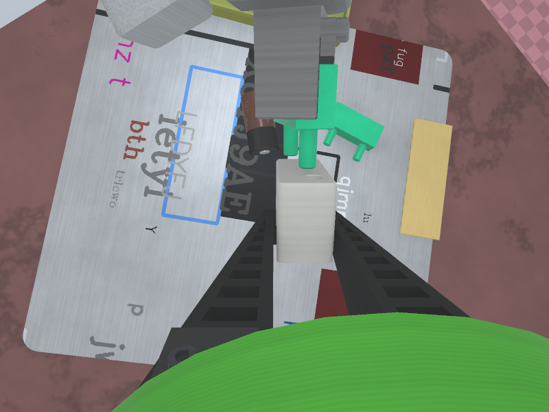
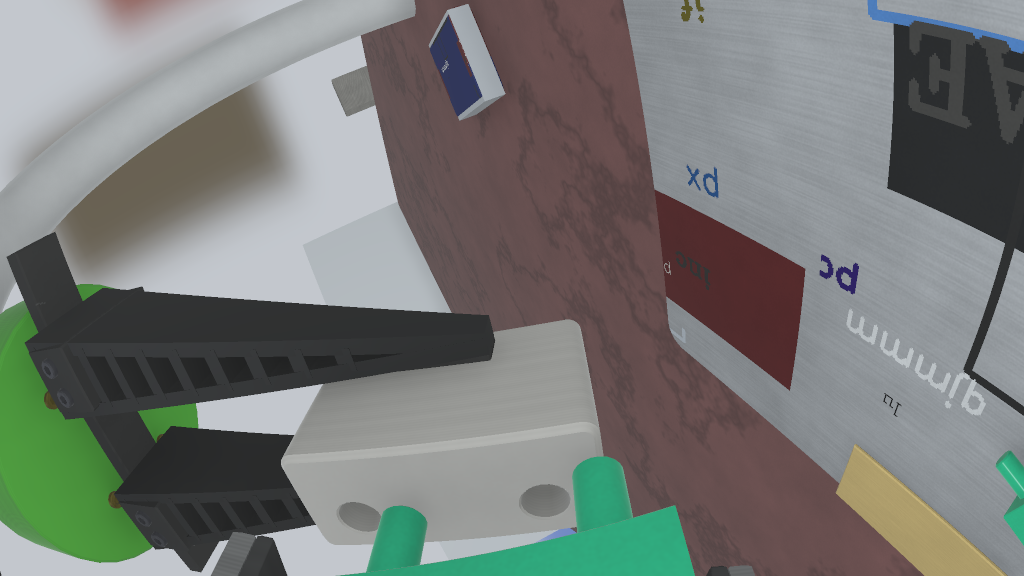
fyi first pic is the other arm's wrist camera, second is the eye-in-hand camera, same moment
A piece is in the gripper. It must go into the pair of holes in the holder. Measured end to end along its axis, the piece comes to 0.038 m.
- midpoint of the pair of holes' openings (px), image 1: (309, 168)
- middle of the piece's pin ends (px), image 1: (298, 160)
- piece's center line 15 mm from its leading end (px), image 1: (299, 127)
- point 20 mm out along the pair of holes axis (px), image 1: (310, 121)
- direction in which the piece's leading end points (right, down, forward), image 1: [0.00, 0.95, 0.32]
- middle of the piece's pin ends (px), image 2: (496, 498)
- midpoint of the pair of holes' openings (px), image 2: (448, 513)
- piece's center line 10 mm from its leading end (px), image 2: (492, 551)
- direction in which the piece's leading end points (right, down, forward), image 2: [0.02, -0.40, 0.92]
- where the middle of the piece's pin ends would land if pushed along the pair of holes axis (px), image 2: (496, 490)
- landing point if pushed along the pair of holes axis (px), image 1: (298, 164)

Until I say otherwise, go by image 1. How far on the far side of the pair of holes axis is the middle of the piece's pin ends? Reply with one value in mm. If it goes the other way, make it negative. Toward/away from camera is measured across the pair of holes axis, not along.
8

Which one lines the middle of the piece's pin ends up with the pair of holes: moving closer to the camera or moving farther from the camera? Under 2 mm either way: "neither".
closer

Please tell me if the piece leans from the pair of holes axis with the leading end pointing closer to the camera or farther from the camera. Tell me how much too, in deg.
0 degrees

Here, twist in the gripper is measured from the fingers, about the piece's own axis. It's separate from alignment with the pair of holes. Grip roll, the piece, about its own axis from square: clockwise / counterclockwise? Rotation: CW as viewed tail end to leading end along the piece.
counterclockwise

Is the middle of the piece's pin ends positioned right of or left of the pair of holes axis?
left

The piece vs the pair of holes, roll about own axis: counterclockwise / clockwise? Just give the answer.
counterclockwise

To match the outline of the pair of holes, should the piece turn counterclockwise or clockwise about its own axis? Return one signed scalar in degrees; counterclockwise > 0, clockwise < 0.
-10

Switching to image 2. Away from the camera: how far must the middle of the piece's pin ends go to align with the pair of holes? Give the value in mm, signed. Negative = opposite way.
7

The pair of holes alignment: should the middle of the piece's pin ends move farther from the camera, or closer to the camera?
farther
